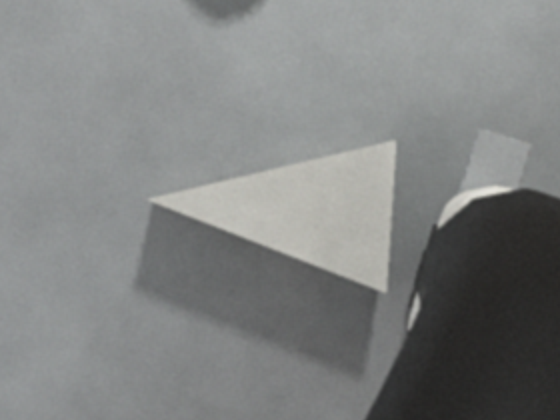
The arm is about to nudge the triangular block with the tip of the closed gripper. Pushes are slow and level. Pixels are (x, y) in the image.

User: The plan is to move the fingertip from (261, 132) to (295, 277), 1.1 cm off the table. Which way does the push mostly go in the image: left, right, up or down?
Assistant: down

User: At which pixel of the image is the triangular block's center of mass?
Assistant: (308, 211)

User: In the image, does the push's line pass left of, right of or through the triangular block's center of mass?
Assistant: Left of it

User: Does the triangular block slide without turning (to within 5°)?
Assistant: No.
